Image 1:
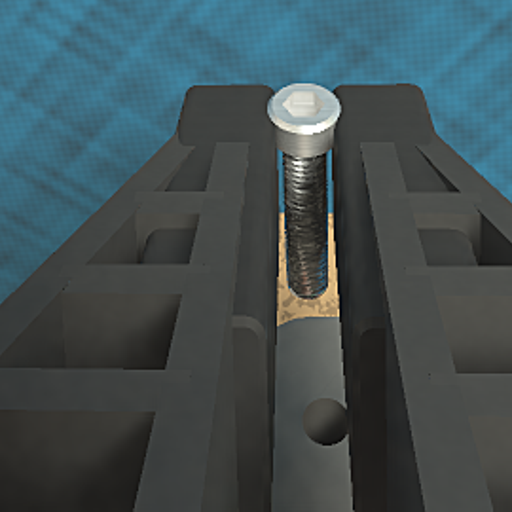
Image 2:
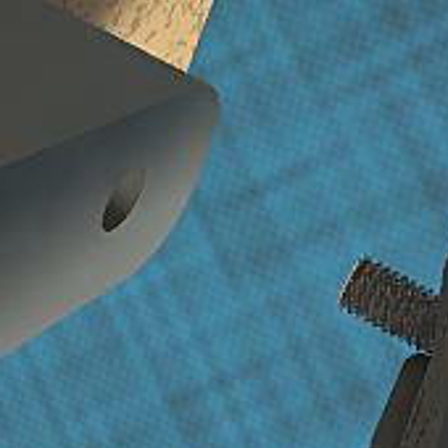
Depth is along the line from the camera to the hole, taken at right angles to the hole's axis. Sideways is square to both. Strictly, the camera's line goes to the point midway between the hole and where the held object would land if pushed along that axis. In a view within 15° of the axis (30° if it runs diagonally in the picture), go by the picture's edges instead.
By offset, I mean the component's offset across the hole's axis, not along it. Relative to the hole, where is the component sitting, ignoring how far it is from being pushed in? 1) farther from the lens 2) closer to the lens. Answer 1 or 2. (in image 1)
1
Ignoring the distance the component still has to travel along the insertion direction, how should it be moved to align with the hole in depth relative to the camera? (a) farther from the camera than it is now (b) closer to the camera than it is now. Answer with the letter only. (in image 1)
b
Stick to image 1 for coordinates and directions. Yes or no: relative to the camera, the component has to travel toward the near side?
Yes
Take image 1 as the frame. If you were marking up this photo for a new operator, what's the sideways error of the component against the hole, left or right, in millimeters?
Left, 2.0 mm
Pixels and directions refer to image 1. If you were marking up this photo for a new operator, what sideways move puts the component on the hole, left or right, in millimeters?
Right, 2.0 mm
